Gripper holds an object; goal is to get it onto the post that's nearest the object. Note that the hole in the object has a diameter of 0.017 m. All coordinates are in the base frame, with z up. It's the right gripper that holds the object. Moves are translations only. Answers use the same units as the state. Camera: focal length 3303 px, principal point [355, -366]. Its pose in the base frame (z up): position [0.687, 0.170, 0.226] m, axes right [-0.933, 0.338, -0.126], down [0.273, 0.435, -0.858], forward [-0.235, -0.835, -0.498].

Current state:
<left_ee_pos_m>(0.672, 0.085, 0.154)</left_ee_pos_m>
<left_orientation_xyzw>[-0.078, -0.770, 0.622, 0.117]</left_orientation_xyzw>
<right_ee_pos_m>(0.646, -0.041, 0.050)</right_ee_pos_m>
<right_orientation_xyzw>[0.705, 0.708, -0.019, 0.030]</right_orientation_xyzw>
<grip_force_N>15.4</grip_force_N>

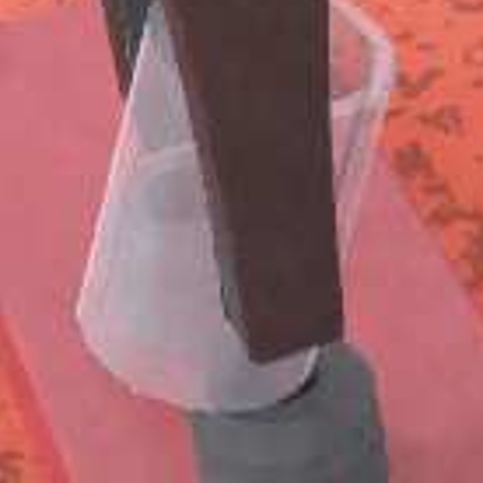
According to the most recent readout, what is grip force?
15.4 N
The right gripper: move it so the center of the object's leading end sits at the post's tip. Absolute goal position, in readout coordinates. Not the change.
(0.640, -0.041, 0.043)
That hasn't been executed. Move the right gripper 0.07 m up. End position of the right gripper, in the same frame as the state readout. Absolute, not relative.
(0.646, -0.041, 0.120)
